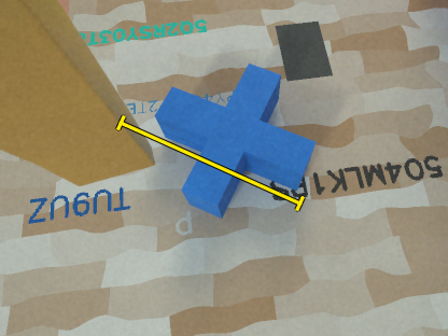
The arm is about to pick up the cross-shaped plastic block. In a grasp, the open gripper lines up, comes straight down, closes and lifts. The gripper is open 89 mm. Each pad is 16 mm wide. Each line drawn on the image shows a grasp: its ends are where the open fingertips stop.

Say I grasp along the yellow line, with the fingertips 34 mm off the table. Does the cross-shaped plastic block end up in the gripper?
No.
